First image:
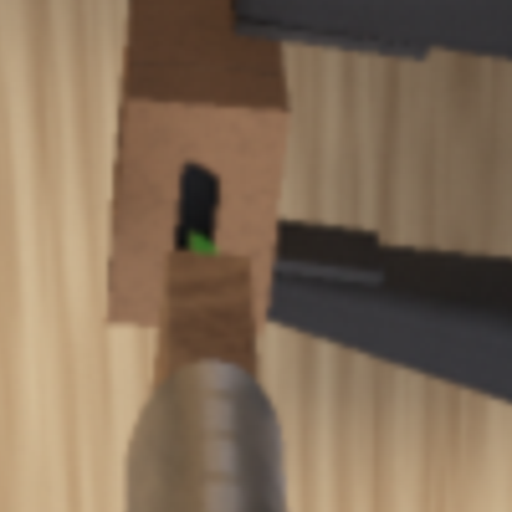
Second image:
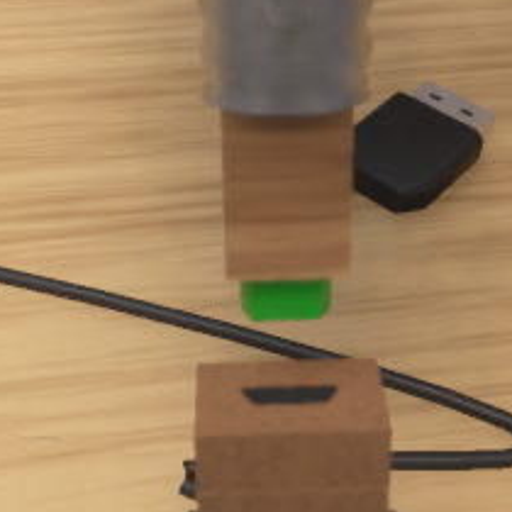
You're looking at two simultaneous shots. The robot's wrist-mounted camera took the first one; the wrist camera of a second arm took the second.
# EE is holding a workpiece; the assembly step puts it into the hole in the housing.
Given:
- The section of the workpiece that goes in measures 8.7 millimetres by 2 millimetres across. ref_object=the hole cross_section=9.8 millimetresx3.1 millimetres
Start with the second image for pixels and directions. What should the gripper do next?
It's lined up and straight, so guide it straight in.
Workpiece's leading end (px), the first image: (198, 285)
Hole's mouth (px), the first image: (196, 220)
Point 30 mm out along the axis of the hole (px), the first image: (203, 446)
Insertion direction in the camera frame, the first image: [-0.02, -0.38, 0.92]
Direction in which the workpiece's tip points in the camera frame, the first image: [-0.02, -0.38, 0.92]
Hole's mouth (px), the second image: (289, 395)
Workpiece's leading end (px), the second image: (286, 315)
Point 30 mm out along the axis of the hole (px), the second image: (289, 113)
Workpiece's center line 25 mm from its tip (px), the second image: (285, 67)
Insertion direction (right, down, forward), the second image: [0.00, 0.91, 0.41]
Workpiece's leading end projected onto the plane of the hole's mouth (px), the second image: (286, 395)
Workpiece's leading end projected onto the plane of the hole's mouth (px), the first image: (196, 224)
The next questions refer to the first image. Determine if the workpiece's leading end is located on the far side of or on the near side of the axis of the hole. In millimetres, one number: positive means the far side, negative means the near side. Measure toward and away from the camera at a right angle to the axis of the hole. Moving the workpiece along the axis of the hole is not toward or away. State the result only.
0
